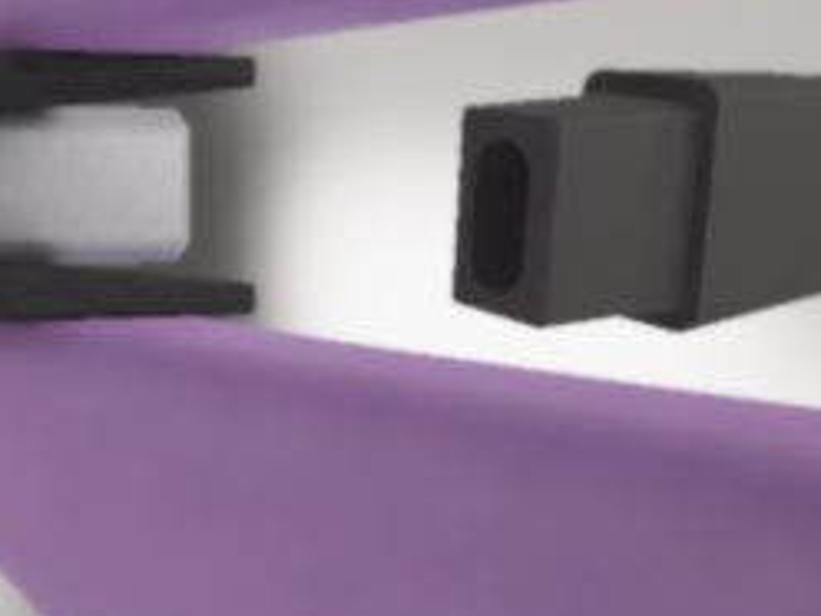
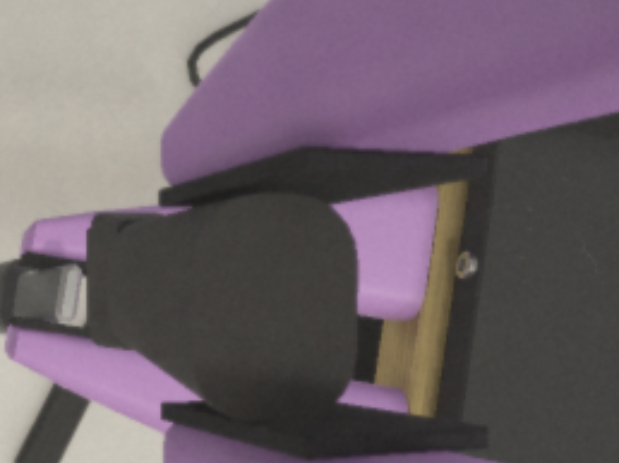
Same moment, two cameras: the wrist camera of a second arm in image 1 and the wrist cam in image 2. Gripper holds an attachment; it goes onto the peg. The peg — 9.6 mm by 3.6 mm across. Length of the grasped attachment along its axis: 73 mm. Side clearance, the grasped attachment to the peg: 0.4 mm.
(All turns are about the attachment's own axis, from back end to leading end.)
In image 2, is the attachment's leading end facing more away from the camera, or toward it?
Away
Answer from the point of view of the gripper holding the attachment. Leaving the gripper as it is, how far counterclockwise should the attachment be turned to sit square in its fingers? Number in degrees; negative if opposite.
+0.2
